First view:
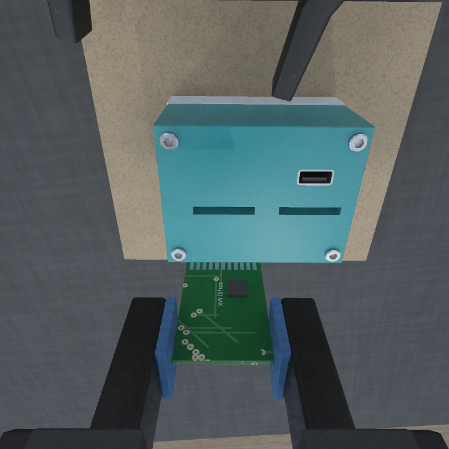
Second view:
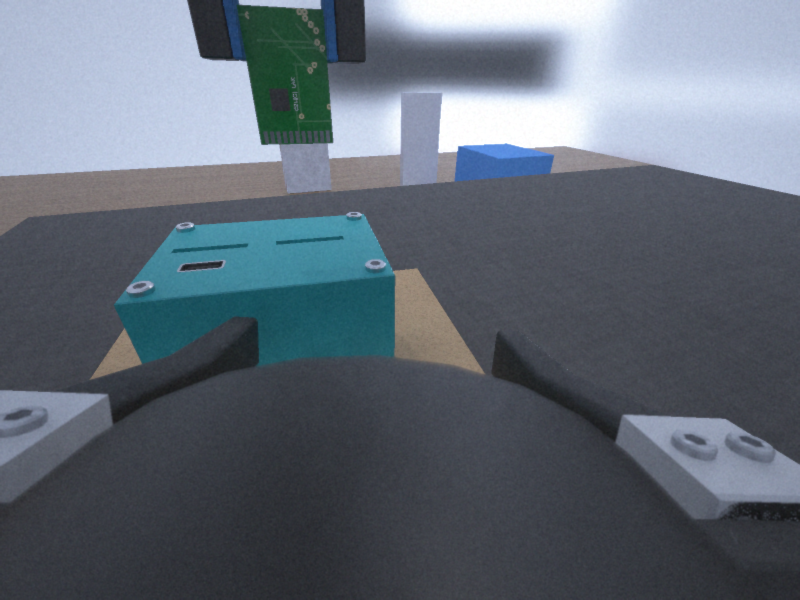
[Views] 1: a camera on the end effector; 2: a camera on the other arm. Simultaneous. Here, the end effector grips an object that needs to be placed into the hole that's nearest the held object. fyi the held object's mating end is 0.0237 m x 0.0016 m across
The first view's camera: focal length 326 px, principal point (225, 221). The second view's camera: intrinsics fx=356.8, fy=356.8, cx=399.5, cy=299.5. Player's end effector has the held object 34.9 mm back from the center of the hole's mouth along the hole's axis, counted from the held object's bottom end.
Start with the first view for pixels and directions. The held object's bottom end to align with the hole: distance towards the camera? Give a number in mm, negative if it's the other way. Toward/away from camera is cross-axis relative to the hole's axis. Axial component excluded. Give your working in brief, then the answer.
The first view: tip at (223, 263), hole at (223, 210)
The second view: tip at (298, 143), hole at (310, 240)
Let g be the gap along the axis, d the offset away from the first view's camera, and s the offset to the right in the first view
s ≈ 0.0 mm
In the first view it looks 17.3 mm out along the axis: 0.49 g + 0.87 d = 17.3
In the second view it looks 32.4 mm out along the axis: 0.93 g + 0.37 d = 32.4
Solving: g = 34.7 mm, d = 0.3 mm
=> 0.3
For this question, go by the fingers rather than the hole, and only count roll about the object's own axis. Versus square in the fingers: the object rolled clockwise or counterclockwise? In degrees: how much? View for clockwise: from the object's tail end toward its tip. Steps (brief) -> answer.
Across its tip, its midline runs from (187, 263) to (260, 263)
Square in the fingers, that would run from (187, 263) to (260, 263)
So it's rolled about 0°
=> 0°
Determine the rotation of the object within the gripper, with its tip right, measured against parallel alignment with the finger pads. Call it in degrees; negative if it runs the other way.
0
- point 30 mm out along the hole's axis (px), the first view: (223, 254)
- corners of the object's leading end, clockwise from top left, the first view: (187, 261), (260, 262), (259, 265), (187, 265)
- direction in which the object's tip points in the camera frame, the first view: [0.00, -0.52, 0.85]
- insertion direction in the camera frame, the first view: [0.00, -0.52, 0.85]
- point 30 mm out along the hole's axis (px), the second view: (300, 159)
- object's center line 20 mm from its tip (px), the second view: (289, 74)
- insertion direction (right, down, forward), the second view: [-0.01, 0.85, 0.53]
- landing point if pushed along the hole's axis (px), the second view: (310, 240)
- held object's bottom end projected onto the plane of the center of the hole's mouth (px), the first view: (223, 210)
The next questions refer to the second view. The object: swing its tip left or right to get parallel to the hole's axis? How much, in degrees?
0°
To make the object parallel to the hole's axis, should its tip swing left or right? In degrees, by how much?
0°
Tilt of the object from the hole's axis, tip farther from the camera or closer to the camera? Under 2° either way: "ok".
ok
